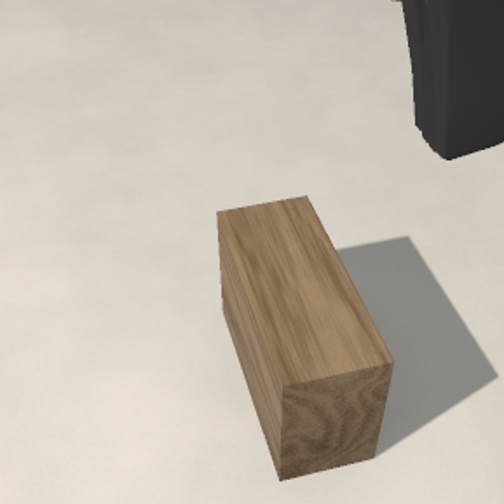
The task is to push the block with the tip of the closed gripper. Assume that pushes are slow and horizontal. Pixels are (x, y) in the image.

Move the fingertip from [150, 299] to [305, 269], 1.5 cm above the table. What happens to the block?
It slides, and turns clockwise by about 40° (seen from above).
